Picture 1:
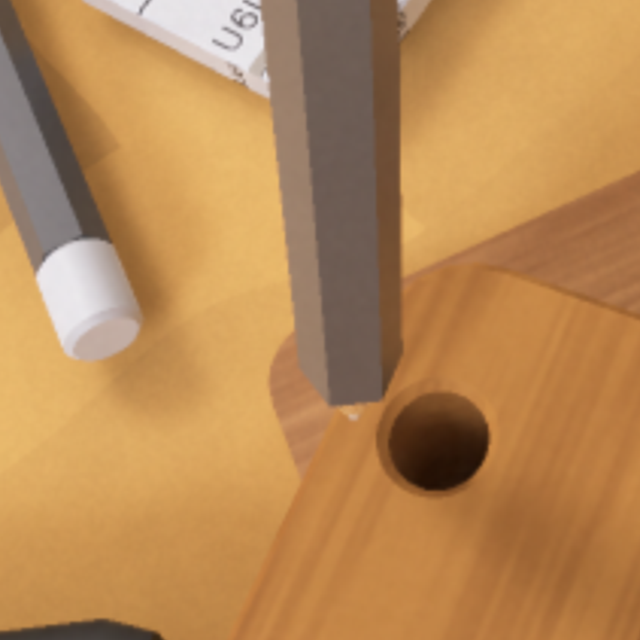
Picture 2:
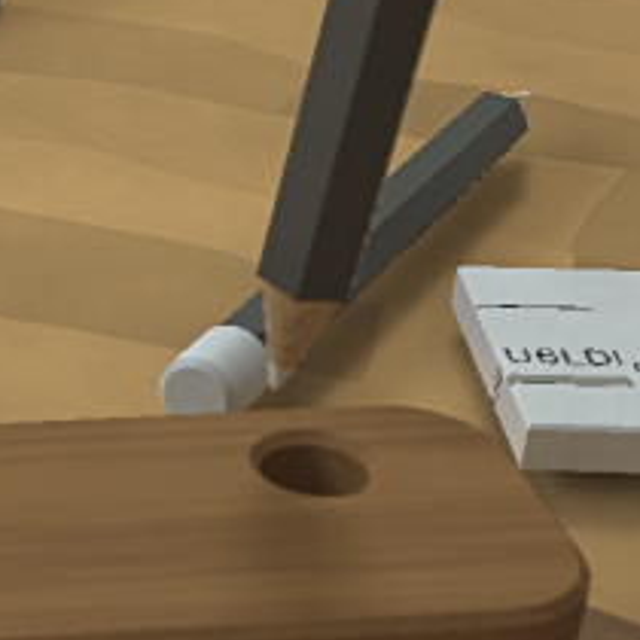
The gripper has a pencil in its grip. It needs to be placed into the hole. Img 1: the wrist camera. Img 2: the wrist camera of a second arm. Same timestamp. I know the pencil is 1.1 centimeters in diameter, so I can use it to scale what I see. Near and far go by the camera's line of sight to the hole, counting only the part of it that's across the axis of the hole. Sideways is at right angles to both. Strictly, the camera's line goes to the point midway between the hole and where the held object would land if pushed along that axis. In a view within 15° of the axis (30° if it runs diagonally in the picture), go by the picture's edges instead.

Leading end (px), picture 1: [354, 414]
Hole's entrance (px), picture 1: [437, 436]
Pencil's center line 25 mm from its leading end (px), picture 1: [348, 319]
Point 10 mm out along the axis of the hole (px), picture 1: [422, 401]
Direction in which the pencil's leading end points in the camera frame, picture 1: [0.00, 0.61, 0.80]
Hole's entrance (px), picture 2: [315, 462]
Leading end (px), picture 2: [275, 386]
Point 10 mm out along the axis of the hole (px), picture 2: [327, 379]
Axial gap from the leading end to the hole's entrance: 4.8 mm
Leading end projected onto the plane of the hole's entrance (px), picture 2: [270, 425]
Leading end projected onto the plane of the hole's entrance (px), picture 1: [362, 431]

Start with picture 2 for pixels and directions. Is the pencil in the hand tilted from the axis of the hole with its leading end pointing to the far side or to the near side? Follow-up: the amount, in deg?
7.3 deg to the far side

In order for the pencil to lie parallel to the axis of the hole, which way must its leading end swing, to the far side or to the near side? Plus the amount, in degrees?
7.3 deg to the near side

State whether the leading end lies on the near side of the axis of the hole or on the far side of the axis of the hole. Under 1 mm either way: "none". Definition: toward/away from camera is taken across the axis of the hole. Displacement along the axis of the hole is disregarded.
Far side

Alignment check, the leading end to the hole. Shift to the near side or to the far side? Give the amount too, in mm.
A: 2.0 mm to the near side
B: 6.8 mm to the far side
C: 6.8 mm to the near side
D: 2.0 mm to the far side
C

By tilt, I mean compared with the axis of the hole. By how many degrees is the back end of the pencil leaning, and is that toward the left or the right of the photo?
6.5°, toward the right.

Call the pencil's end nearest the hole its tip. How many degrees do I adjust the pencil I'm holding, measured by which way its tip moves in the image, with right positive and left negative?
6.5°
